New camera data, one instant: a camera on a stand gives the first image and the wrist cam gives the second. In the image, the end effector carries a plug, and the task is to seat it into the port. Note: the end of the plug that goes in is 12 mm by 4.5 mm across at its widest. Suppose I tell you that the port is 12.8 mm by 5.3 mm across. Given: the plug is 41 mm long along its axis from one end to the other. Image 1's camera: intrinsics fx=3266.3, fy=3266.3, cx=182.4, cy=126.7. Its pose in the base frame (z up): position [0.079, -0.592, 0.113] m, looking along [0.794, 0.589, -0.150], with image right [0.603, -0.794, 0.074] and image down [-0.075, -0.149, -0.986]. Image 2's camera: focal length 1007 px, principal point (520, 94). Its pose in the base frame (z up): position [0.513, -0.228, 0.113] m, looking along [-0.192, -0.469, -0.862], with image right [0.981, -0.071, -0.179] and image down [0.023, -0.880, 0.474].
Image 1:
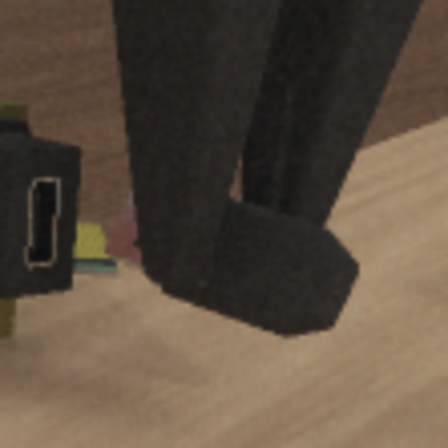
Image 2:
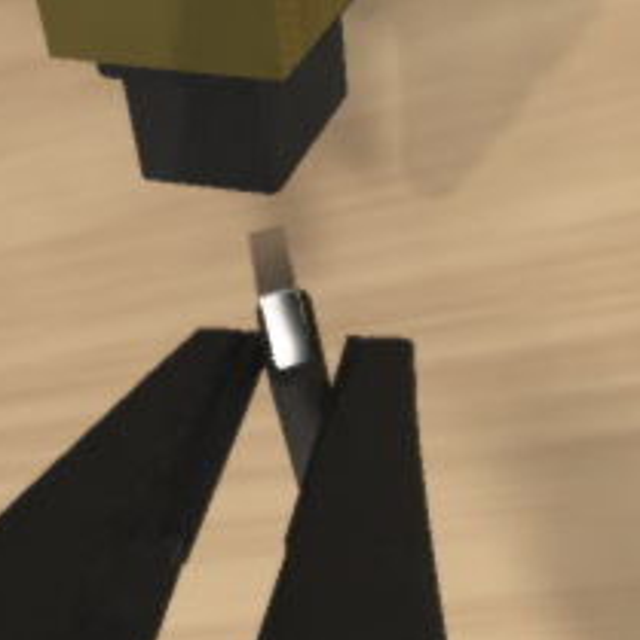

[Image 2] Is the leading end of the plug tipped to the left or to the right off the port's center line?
Left
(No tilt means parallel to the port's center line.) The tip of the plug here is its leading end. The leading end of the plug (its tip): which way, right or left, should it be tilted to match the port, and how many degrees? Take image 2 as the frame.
Right, 5°
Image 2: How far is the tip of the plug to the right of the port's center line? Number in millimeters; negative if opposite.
0.1
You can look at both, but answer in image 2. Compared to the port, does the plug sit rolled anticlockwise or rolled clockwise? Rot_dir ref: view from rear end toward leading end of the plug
Clockwise
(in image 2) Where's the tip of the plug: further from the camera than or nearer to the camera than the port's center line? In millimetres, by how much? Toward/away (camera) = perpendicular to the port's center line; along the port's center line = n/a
Nearer, 3.2 mm
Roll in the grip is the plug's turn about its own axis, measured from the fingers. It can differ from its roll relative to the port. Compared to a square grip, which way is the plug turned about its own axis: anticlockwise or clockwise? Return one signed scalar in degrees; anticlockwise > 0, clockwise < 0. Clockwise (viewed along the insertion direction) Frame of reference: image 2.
-22
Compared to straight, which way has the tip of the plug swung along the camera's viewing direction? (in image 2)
Toward the camera
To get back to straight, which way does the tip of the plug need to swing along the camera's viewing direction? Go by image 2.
Away from the camera
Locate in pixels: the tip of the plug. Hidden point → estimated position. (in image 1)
(126, 221)
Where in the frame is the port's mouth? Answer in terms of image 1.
(42, 222)
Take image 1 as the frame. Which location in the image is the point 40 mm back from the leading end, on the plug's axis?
(336, 293)
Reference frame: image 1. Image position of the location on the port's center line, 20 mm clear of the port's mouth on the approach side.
(138, 245)
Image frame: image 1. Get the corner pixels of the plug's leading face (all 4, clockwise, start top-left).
(136, 180), (151, 192), (116, 262), (101, 251)
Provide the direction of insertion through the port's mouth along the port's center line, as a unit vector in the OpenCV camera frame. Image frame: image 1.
[-0.74, -0.15, 0.65]
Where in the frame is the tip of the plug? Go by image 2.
(270, 259)
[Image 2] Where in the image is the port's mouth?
(252, 131)
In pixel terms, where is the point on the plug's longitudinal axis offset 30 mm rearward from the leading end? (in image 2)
(312, 424)
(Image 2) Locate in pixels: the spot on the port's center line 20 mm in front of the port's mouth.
(271, 271)
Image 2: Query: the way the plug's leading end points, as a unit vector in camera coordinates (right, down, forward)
[-0.05, -0.83, -0.55]
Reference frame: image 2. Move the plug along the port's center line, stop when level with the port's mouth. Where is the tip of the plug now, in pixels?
(255, 145)
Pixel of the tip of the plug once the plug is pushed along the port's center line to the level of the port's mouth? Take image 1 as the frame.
(51, 203)
